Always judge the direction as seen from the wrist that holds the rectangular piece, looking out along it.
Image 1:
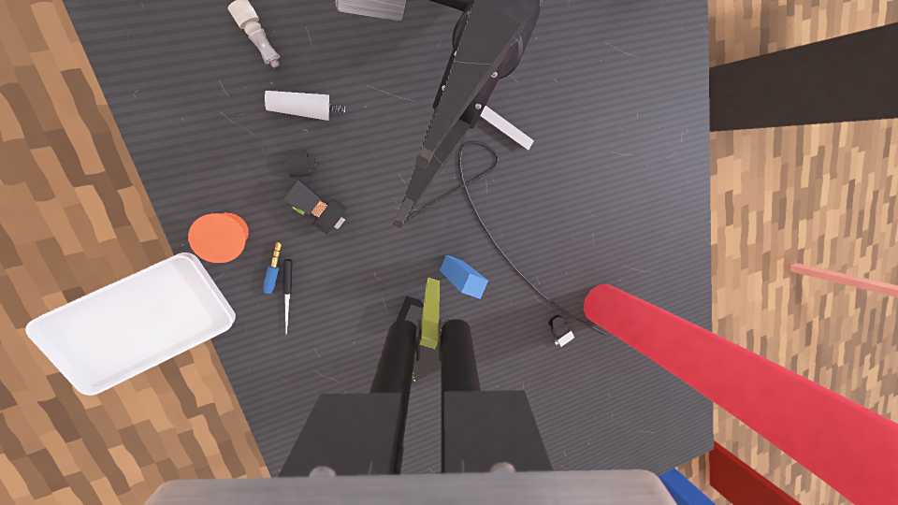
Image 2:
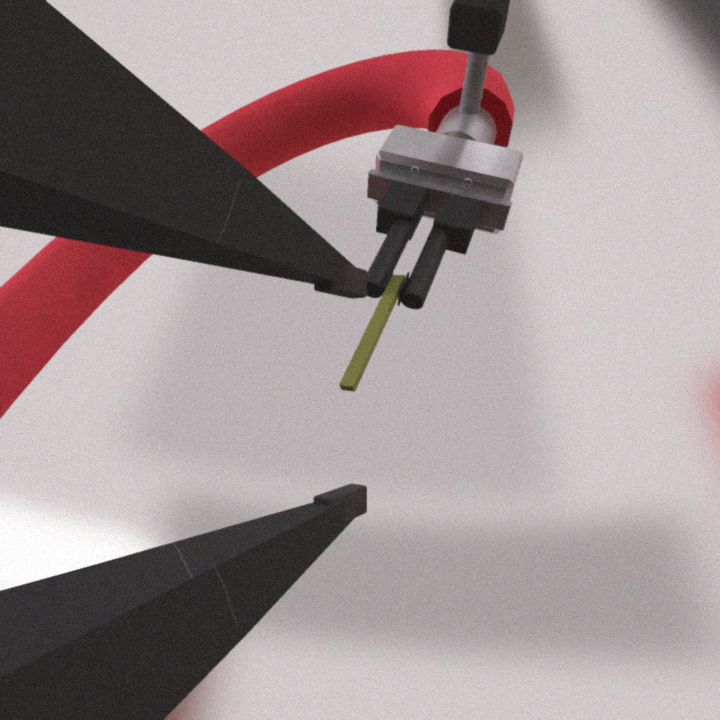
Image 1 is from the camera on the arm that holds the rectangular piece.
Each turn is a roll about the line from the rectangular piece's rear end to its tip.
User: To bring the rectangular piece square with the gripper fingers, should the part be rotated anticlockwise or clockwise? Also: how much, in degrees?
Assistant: 18° anticlockwise
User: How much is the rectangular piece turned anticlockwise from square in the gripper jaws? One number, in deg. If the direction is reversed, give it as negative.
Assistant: -18
